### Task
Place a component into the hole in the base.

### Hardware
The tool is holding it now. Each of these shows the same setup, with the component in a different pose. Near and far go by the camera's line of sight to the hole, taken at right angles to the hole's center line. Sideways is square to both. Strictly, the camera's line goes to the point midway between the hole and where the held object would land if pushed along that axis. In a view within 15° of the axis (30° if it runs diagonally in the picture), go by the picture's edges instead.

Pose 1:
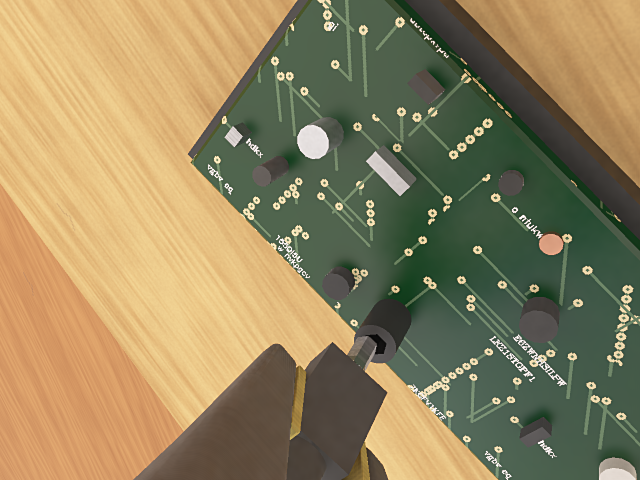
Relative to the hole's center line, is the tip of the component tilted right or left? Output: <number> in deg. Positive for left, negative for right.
1.5

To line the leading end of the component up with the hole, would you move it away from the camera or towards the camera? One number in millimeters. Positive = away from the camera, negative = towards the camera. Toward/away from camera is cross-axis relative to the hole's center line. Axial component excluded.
-1.0

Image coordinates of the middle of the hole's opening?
(374, 344)

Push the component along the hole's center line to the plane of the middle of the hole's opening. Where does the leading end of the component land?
(367, 343)

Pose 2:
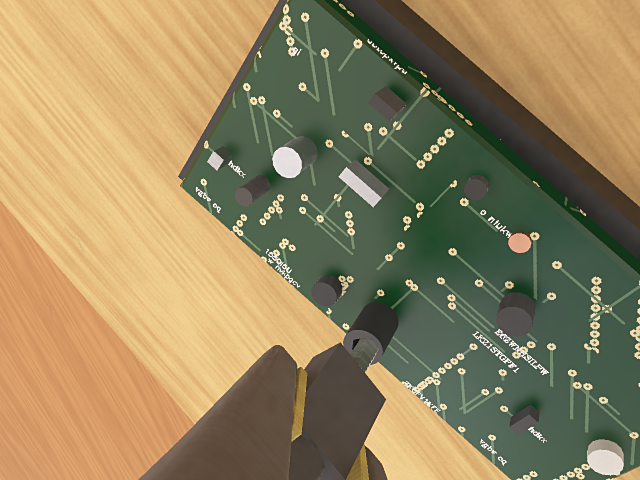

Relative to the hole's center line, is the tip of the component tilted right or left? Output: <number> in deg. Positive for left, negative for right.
-0.8

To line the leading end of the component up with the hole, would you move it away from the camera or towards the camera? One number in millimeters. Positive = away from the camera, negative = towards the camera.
4.8

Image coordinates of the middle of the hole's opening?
(362, 347)

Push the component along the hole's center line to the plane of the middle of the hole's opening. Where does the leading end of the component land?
(374, 335)

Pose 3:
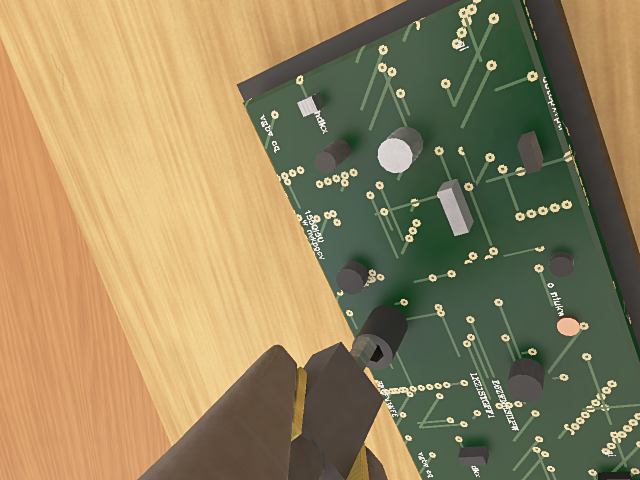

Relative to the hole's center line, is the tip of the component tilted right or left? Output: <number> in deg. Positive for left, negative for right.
0.1

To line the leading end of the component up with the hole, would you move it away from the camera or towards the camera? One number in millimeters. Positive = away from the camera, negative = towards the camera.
3.3

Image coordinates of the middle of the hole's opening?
(371, 352)

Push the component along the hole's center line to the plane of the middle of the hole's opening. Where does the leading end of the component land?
(370, 337)

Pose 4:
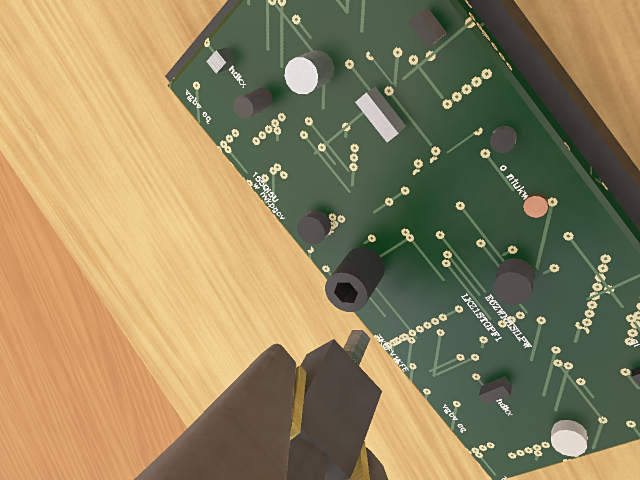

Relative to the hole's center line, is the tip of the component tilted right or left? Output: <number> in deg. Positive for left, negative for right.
4.3

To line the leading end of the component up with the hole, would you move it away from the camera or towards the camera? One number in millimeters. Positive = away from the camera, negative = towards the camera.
-7.7

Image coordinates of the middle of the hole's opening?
(345, 292)

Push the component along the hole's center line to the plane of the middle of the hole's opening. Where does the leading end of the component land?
(360, 336)

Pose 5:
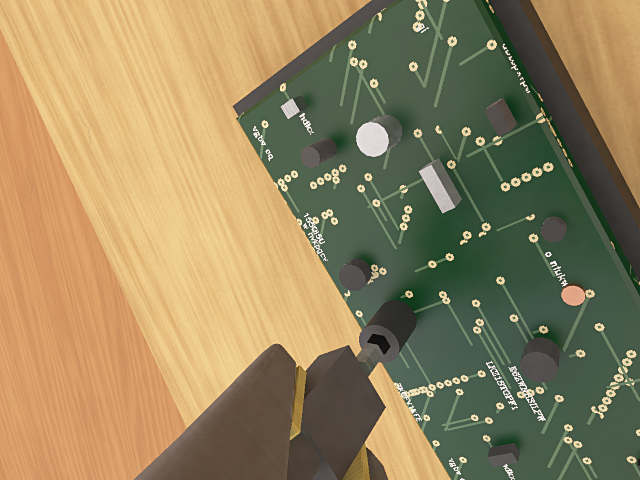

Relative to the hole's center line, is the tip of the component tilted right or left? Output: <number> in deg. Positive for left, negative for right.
-0.4

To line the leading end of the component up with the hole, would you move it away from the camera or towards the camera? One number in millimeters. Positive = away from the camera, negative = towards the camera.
0.0

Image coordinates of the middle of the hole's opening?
(378, 344)

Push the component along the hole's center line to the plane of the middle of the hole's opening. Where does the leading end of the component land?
(378, 344)

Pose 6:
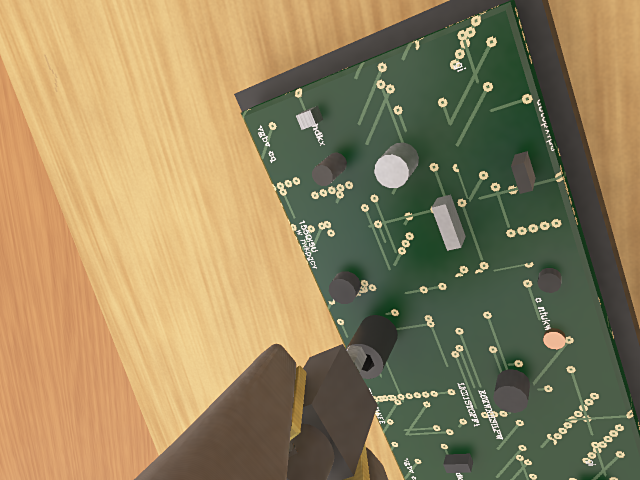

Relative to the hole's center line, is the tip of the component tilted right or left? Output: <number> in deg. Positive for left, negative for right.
2.4

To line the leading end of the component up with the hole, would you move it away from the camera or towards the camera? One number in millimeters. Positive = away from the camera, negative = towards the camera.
3.3

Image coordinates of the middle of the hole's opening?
(362, 361)

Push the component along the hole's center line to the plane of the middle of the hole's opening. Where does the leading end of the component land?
(359, 346)

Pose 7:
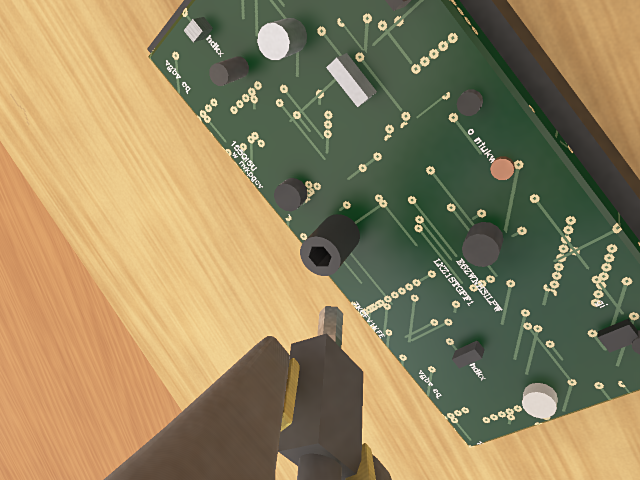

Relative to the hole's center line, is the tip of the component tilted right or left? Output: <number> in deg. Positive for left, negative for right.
25.3

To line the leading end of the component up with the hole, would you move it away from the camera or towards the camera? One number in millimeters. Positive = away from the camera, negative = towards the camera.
-5.0

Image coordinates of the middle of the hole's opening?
(319, 256)

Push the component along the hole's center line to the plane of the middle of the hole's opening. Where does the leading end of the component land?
(341, 297)
